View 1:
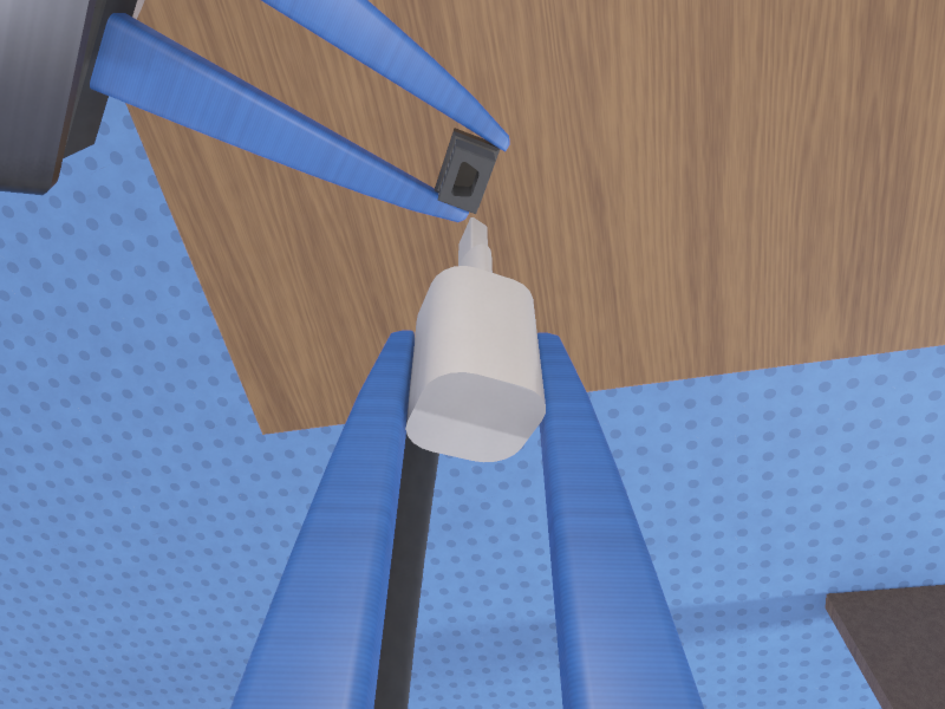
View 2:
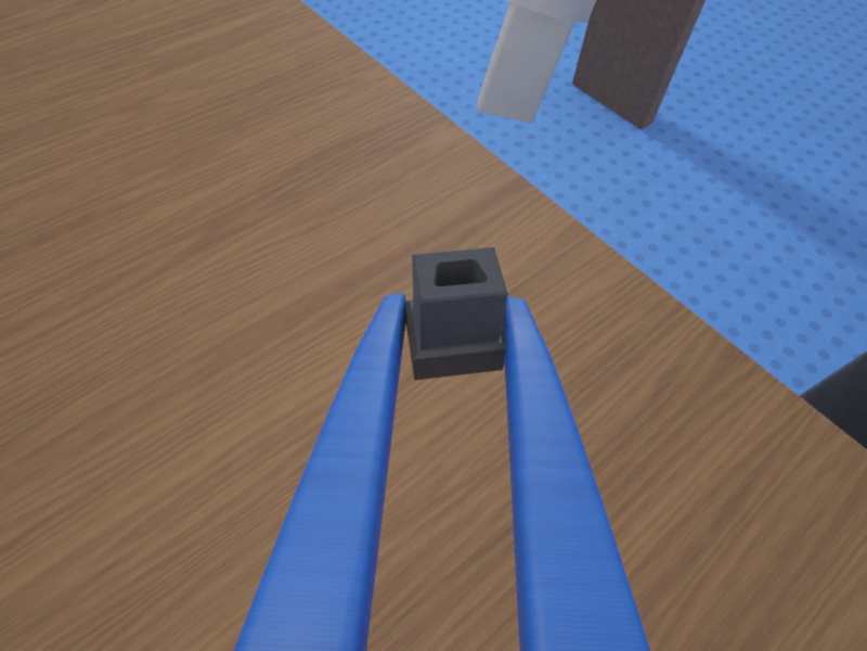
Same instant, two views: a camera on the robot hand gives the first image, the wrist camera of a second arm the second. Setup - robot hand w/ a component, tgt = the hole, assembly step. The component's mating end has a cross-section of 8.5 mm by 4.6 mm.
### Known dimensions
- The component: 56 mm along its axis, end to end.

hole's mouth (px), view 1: (465, 181)
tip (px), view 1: (473, 233)
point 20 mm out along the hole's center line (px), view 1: (465, 198)
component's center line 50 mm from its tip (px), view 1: (474, 393)
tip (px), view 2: (501, 110)
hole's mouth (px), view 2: (458, 272)
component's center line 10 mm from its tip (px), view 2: (529, 35)
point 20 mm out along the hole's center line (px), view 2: (466, 180)
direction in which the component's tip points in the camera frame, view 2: [-0.27, 0.68, 0.68]
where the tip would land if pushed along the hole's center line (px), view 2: (483, 253)
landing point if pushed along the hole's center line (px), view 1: (473, 204)
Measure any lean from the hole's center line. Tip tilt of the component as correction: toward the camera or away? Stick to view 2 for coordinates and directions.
As correction, the tip should be tilted 10° away from the camera.
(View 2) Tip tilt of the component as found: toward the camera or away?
As found, the tip is tilted 10° toward the camera.
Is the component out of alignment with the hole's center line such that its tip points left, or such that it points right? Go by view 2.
left
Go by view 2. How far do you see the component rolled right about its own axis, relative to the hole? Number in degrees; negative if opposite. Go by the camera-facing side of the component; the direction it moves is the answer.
-1
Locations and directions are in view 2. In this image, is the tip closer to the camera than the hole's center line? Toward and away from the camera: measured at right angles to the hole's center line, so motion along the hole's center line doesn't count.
no
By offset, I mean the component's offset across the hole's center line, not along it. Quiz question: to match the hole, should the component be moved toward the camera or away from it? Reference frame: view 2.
Toward it
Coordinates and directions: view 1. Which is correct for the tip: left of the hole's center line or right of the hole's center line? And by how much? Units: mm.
right, 2.0 mm
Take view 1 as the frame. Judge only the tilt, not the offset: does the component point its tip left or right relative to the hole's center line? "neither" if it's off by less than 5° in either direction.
neither
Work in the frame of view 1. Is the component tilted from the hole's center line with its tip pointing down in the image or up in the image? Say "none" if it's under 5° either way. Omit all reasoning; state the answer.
up
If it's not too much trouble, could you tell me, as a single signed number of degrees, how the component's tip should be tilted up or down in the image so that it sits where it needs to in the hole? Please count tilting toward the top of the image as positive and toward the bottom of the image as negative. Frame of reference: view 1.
-17°
